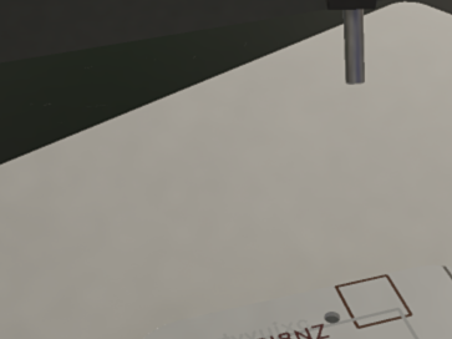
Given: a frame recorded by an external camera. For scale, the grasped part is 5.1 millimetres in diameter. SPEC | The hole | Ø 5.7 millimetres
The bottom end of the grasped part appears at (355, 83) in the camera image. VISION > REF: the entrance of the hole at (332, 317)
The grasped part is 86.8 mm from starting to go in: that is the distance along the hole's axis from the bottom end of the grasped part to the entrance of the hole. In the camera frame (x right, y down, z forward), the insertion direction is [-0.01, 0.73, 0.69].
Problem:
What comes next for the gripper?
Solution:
Swing the grasped part's rear end 5 degrees right and 24 degrees to the near side, pivoting on its bottom. Move the grasped part 3.0 mm left. Then guide it straight in.
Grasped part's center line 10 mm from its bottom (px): (354, 43)
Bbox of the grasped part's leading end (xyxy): [345, 83, 364, 84]
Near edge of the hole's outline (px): (331, 323)
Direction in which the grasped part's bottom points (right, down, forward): [0.05, 0.94, 0.34]
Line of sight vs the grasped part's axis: 86 degrees
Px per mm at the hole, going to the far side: 2.1
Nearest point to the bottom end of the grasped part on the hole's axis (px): (343, 84)
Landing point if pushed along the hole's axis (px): (341, 317)
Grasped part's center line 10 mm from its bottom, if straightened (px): (357, 47)
